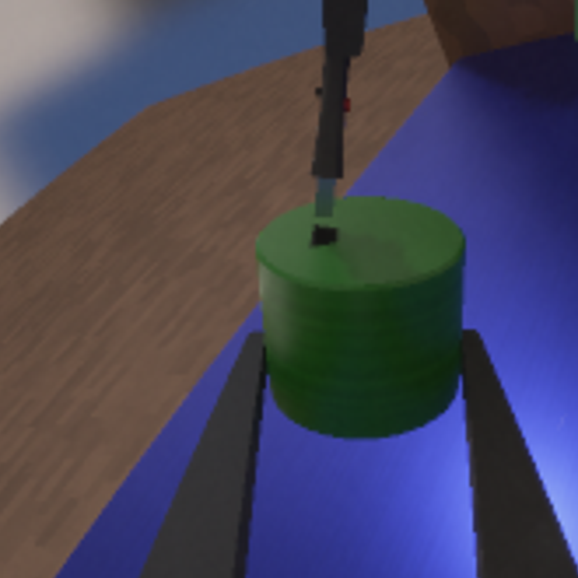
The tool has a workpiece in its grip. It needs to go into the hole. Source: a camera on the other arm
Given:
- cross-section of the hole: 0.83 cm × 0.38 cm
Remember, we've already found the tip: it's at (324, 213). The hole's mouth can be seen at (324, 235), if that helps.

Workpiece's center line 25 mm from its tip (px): (336, 61)
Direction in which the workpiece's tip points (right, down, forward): [-0.10, 0.91, 0.41]
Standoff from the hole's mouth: 2.8 mm
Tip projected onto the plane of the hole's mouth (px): (324, 228)

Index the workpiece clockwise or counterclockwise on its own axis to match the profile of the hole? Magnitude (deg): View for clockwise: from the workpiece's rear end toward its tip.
Hard to tell from this view: somewhere between 19 degrees clockwise and 19 degrees counterclockwise. I'd look again from closer, or from another side.

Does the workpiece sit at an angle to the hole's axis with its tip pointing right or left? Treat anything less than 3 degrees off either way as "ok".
Left

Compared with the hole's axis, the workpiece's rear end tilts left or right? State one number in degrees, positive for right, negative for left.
7

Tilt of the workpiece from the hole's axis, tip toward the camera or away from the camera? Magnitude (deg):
Toward, 8 degrees

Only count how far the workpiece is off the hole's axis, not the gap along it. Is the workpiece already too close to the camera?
No
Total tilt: 11 degrees
